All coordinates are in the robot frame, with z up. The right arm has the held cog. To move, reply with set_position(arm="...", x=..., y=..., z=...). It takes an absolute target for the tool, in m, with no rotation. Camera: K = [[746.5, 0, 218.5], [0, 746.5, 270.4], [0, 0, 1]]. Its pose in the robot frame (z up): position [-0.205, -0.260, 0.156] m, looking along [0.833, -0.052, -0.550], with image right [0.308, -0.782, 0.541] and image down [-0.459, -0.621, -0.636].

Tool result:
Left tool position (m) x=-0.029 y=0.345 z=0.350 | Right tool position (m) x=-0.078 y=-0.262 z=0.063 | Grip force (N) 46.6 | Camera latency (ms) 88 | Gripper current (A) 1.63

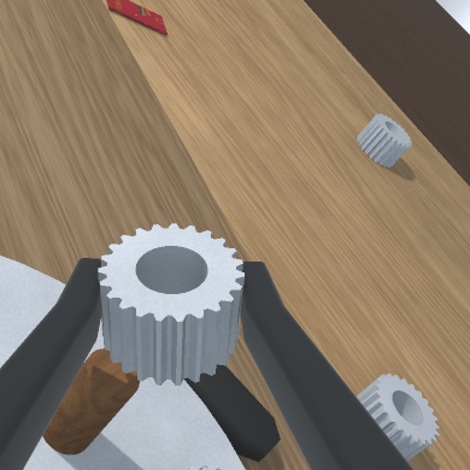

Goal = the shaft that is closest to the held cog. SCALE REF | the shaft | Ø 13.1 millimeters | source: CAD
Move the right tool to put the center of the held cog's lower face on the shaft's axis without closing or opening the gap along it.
set_position(arm="right", x=-0.080, y=-0.258, z=0.063)

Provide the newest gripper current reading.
1.63 A

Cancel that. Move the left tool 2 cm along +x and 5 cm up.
set_position(arm="left", x=-0.009, y=0.345, z=0.400)
